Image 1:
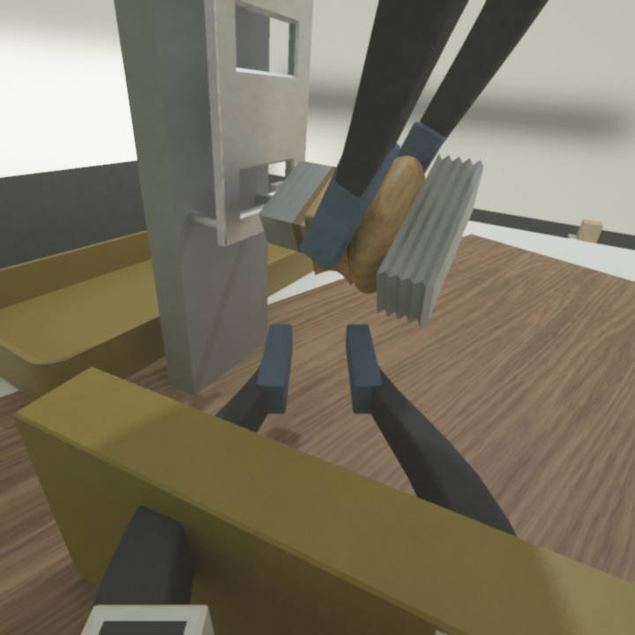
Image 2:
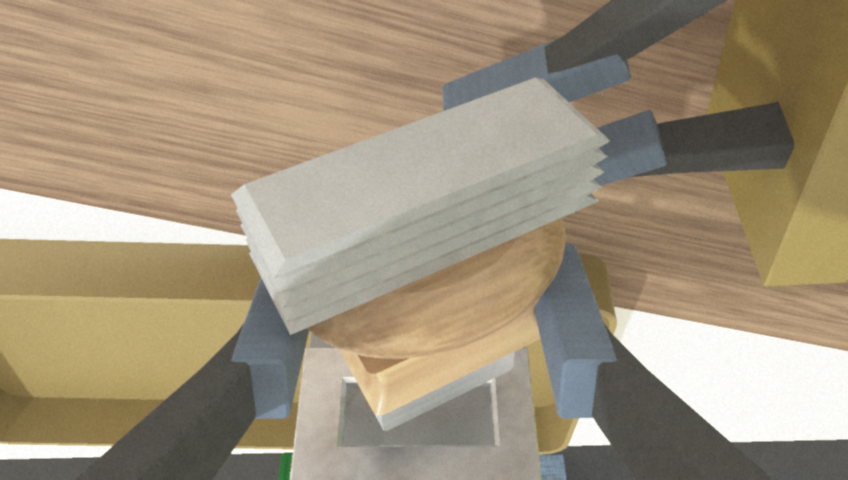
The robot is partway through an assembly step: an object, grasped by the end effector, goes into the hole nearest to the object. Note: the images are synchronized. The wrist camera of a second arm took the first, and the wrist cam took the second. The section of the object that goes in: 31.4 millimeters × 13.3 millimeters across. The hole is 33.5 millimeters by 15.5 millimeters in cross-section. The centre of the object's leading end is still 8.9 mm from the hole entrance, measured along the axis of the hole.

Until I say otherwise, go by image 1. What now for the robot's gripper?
Swing the object's back end 2.6° towards the camera, pivoting on its leading end. Twist it 27.9° clockwise, as seen from its back end. Shift the object 4.1 mm up in the image and 2.8 mm away from the camera. Then slide it straight in.
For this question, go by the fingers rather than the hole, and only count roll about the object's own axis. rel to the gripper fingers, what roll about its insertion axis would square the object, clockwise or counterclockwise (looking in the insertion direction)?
clockwise
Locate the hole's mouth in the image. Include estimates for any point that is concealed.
[269, 186]
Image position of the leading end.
[283, 200]
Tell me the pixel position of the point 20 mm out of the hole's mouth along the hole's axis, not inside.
[314, 195]
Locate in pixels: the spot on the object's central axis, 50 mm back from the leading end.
[414, 231]
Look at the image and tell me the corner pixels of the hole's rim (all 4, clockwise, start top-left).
[240, 170], [293, 160], [291, 199], [242, 215]
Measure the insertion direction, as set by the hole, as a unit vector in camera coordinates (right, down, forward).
[-0.88, -0.29, 0.38]
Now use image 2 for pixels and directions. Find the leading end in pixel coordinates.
[435, 378]
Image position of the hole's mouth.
[418, 410]
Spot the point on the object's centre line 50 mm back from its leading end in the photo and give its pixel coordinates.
[427, 219]
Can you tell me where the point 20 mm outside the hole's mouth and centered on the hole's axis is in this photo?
[417, 363]
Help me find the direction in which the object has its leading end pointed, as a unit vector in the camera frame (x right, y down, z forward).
[0.04, 0.67, 0.74]
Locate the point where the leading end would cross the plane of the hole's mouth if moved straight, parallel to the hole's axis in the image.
[435, 398]
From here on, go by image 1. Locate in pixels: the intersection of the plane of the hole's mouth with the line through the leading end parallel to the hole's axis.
[263, 196]
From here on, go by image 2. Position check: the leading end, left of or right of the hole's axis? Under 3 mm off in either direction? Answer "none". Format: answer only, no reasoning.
right
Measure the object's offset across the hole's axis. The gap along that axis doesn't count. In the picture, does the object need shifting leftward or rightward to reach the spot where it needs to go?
It needs shifting leftward.
